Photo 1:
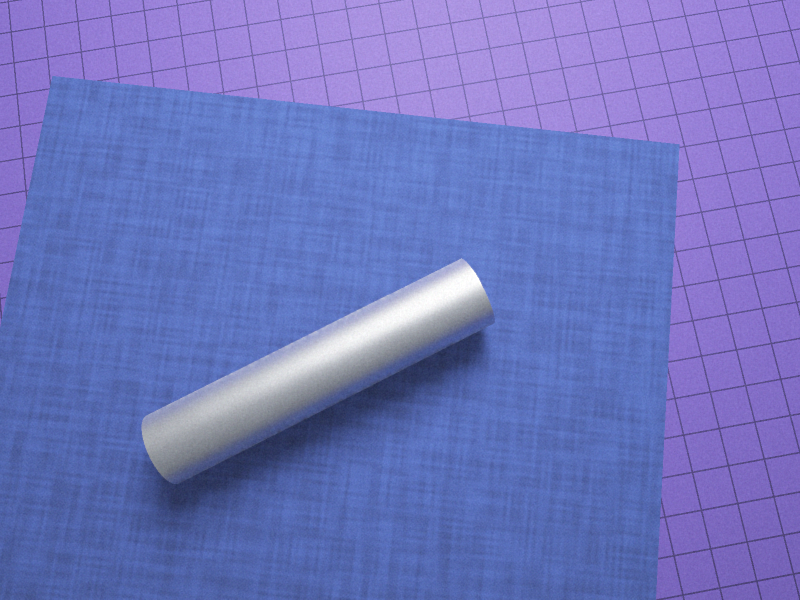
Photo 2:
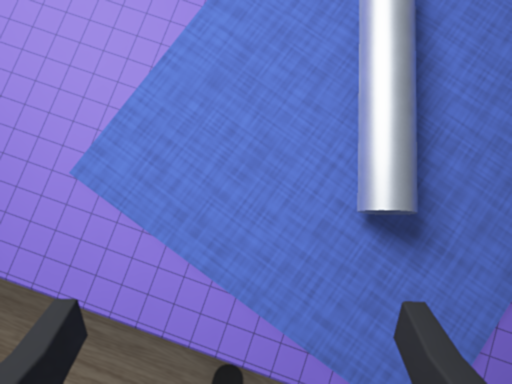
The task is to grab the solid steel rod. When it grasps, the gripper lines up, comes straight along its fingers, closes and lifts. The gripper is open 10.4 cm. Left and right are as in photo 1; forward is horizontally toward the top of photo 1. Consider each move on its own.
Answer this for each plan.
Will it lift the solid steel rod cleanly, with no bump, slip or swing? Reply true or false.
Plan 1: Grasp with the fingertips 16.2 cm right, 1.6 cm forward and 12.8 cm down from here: false
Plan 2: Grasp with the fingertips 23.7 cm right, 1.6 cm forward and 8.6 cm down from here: false
